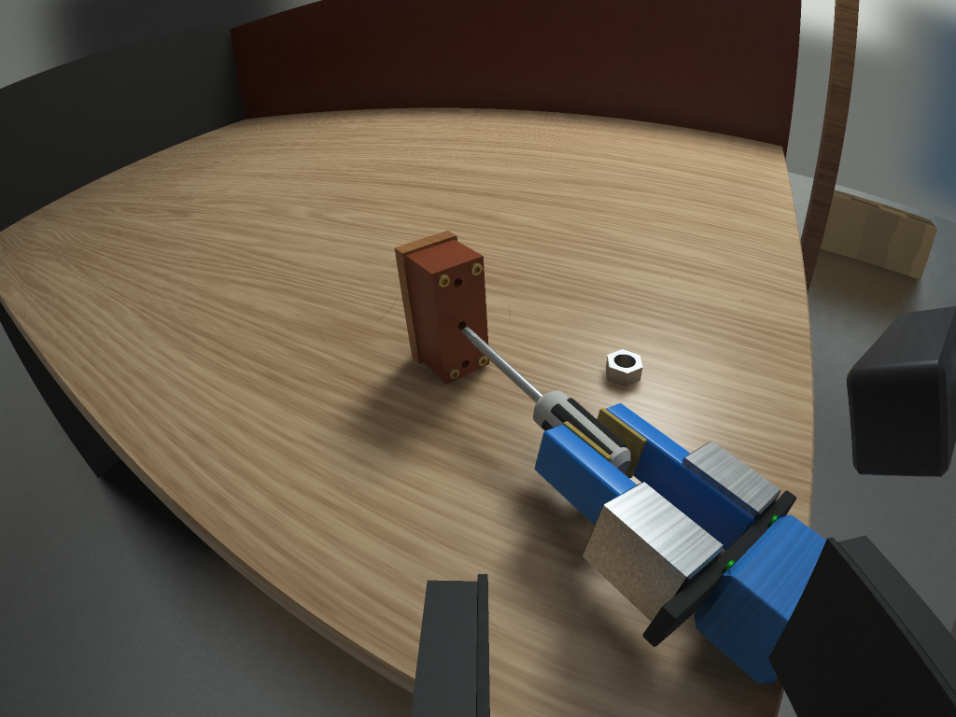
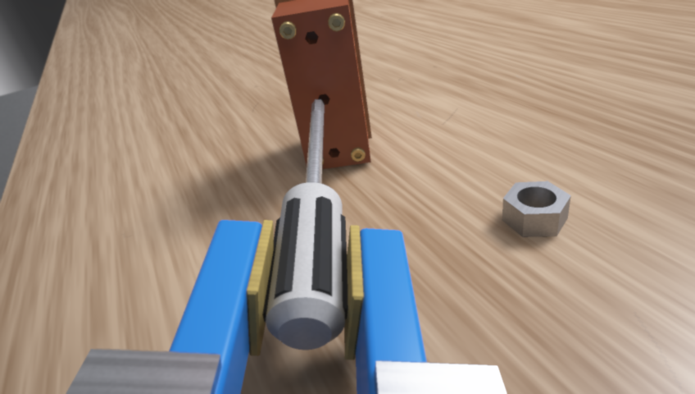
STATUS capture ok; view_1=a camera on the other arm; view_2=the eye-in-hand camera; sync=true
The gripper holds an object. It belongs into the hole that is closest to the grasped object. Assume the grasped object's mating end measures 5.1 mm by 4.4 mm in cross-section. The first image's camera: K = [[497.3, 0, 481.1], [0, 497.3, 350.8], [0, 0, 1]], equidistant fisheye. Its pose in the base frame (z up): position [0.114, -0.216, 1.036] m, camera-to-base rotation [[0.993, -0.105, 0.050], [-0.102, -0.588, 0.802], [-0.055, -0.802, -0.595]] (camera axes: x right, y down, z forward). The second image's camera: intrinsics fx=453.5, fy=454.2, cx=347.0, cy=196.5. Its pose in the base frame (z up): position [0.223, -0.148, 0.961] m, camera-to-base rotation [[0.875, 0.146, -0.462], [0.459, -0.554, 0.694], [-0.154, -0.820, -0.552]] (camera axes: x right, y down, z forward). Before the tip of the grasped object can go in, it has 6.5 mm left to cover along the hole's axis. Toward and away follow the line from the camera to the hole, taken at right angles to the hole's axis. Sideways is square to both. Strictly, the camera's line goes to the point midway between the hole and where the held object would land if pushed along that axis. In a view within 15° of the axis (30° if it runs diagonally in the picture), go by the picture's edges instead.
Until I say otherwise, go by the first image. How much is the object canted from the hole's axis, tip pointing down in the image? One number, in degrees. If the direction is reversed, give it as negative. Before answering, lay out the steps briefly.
Tip at (465, 330)
50 mm back along its center line: (524, 384)
If it were straight, that would be at (524, 378)
The difference has a component of 4.9 px down in the image
At about 2.18 px/mm, that's 4.9 / 2.18 = 2.2 mm
Its rear end leans asin(2.2 / 50) = 3° that way, so its tip points up in the image
Answer: -3

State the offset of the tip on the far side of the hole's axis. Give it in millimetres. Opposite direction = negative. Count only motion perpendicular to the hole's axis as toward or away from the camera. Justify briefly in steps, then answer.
The first image: tip at (465, 330), hole at (462, 325)
The second image: tip at (318, 104), hole at (323, 99)
Let g be the gap along the axis, d the offset away from the first image's camera, and s the offset downward in the first image
s ≈ 1.1 mm
In the first image it looks 3.0 mm out along the axis: 0.69 g + 0.73 d = 3.0
In the second image it looks -2.2 mm across the axis (right is positive): 0.78 d - 0.63 s = -2.2
Solving: g = 6.4 mm, d = -1.9 mm
Answer: -1.9
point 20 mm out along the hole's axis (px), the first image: (483, 342)
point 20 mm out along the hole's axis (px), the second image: (322, 118)
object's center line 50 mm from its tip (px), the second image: (314, 173)
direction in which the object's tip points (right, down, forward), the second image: [-0.03, -0.61, 0.79]
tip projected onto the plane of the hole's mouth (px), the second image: (318, 98)
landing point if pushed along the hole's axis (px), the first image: (458, 325)
